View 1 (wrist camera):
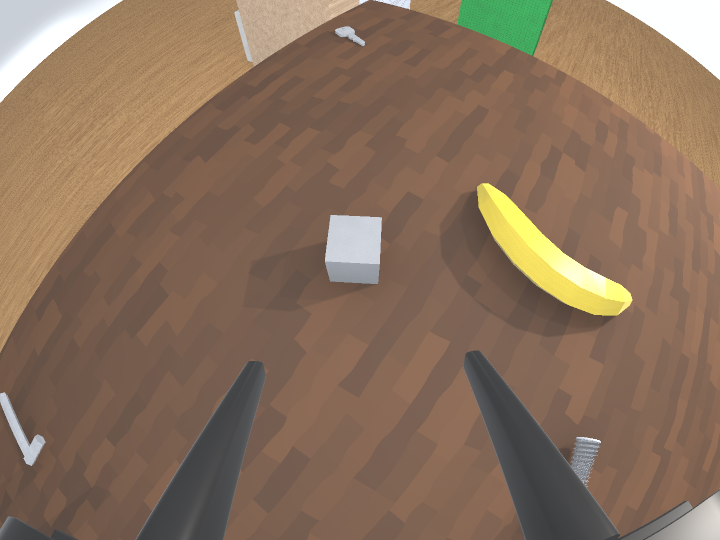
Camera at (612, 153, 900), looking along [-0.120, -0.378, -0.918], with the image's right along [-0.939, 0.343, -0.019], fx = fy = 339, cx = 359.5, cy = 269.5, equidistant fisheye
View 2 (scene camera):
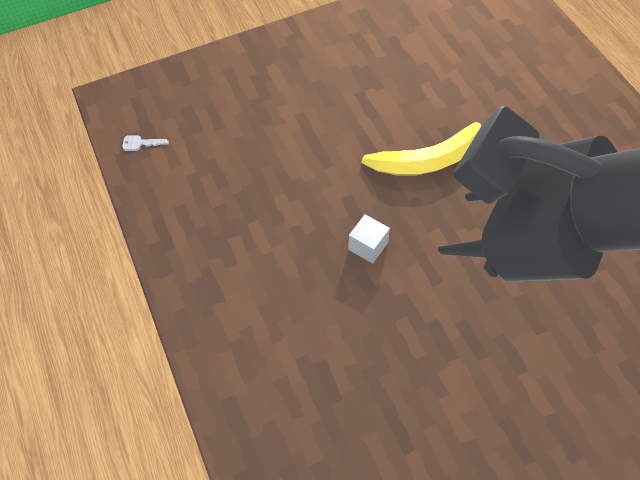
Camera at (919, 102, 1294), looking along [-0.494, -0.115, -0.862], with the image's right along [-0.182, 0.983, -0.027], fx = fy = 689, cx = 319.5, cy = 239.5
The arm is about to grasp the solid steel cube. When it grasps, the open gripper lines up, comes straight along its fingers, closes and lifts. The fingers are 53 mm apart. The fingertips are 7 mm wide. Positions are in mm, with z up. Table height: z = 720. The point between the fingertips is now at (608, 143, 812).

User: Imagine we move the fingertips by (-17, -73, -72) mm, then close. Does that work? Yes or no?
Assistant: Yes

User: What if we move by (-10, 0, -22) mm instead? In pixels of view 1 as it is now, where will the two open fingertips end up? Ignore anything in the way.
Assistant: (312, 368) and (472, 358)

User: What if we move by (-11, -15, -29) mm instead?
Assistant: (303, 331) and (451, 323)

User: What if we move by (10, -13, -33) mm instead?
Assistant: (257, 355) and (401, 350)

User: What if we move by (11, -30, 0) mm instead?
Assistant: (207, 283) and (385, 276)
